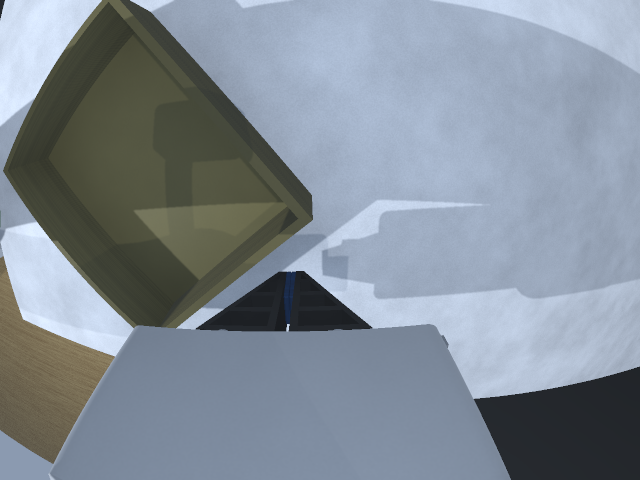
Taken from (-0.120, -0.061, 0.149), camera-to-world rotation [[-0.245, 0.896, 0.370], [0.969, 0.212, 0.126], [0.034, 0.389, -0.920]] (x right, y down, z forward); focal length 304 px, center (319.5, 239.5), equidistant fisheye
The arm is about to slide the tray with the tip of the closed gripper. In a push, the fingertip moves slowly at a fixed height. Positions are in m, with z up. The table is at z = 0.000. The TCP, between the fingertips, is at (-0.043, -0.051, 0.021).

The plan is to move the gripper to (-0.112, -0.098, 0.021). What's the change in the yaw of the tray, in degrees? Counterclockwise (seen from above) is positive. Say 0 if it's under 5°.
34

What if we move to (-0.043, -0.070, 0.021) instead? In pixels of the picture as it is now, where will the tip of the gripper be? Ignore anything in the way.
(253, 276)

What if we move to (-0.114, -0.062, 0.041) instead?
(303, 134)
